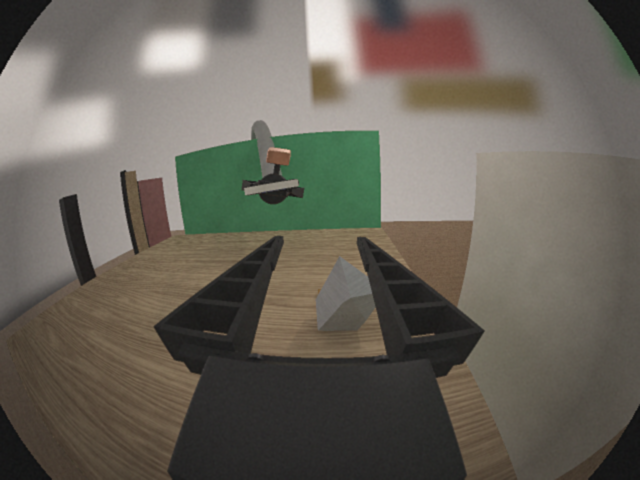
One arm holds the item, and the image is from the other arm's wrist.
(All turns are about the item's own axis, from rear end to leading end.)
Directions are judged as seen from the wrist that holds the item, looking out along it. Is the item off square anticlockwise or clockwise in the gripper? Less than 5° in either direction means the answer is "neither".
clockwise
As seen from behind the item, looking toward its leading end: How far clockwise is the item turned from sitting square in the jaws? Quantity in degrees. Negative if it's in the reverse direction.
17
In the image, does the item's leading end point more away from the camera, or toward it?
toward
